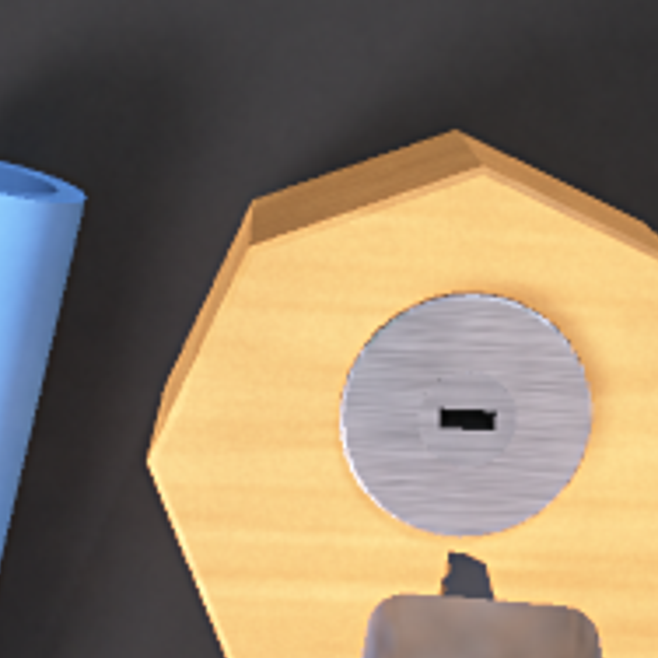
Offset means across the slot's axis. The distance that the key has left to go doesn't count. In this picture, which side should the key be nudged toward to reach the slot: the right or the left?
It should be nudged toward the right.

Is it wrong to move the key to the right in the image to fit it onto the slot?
No

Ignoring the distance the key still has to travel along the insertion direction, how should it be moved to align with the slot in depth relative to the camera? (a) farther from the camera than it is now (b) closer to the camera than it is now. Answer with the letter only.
b

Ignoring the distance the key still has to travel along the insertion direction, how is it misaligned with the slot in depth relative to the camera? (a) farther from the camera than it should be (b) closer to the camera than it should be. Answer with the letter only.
a

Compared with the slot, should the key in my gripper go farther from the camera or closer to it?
It should go closer to the camera.
